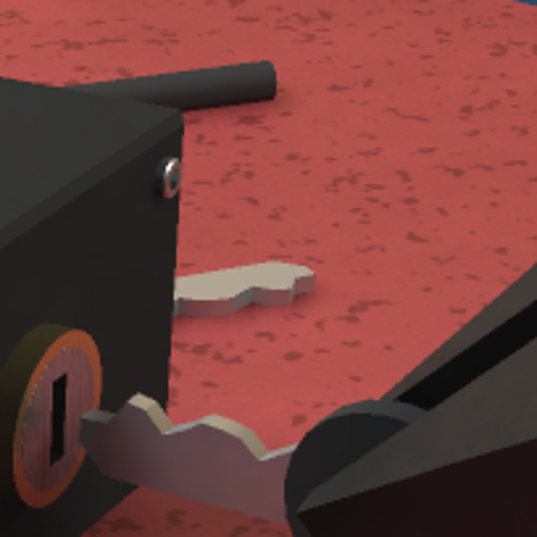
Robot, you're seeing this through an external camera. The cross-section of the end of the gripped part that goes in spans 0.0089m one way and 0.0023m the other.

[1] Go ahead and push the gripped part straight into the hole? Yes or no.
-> Yes. It's lined up and straight, so push it straight in.

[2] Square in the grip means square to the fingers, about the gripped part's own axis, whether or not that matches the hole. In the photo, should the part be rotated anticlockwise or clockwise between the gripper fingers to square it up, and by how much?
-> It should be rotated 14° anticlockwise between the fingers.

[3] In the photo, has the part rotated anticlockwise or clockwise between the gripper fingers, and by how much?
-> It has rotated 14° clockwise between the fingers.

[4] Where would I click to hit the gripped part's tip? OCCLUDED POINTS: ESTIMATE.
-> x=85, y=425

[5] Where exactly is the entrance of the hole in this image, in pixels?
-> x=58, y=419

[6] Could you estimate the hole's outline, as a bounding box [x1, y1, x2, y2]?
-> [49, 371, 66, 466]

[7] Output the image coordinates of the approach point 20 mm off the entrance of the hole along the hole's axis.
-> x=240, y=465

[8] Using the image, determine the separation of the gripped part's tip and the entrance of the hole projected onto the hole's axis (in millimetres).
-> 3.0 mm

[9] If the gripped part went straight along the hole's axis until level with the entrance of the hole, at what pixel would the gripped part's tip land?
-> x=58, y=418

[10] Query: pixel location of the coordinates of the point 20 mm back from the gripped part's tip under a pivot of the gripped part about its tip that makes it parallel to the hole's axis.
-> x=269, y=471

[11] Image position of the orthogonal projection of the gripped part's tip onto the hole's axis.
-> x=84, y=426

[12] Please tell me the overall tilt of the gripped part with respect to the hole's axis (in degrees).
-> 0°
